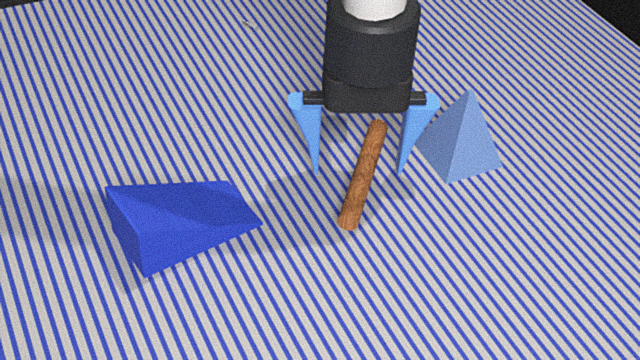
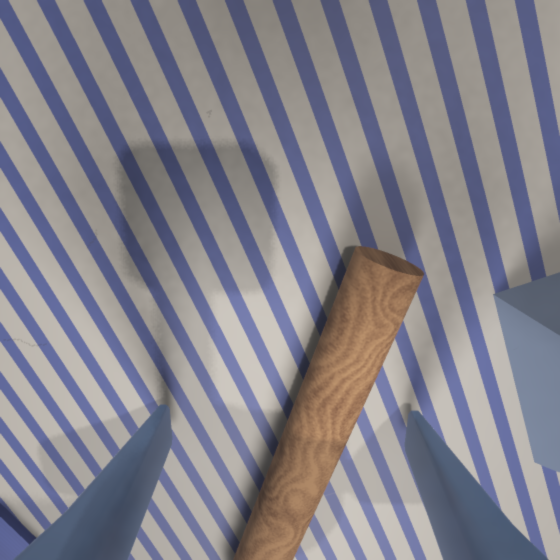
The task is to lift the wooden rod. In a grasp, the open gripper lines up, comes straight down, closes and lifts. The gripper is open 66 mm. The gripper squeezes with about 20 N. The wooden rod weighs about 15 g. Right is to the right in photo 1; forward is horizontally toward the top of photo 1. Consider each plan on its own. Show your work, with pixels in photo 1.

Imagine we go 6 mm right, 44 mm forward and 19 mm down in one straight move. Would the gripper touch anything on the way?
Path of the gripper's tip: [357, 169] to [360, 151]
Height above the table: 4 mm to -15 mm
After 10 mm, a finger hits the table at [316, 161].
Answer: Yes

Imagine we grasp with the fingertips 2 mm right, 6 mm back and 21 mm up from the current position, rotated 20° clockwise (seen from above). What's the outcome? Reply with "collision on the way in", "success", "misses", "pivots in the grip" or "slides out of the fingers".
Open fingertips: [322, 146] and [400, 165]
Their height above the table: 25 mm
Way in: clear.
Between the pads: nothing. They close 8 mm short of it.
Answer: misses

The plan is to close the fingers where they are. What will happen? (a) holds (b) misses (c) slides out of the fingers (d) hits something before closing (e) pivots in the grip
Open fingertips: [317, 169] and [396, 169]
Their height above the table: 4 mm
Way in: clear.
The fingers overlap it by 13 mm from their tips.
Width at the pads: 19 mm
Once gripped, the pads press on it head-on.
Weight: about 15 g
Center of mass: [364, 171], 8 mm horizontally from the middle of where it's gripped
The pads can hold that.
Answer: a

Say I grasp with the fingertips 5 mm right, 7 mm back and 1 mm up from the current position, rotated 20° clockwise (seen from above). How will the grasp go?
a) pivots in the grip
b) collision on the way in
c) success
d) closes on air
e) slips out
Open fingertips: [325, 164] and [402, 183]
Their height above the table: 5 mm
Way in: clear.
The fingers overlap it by 11 mm from their tips.
Width at the pads: 16 mm
Once gripped, the pads press on it head-on.
Weight: about 15 g
Center of mass: [364, 171], 0 mm horizontally from the middle of where it's gripped
The pads can hold that.
Answer: c
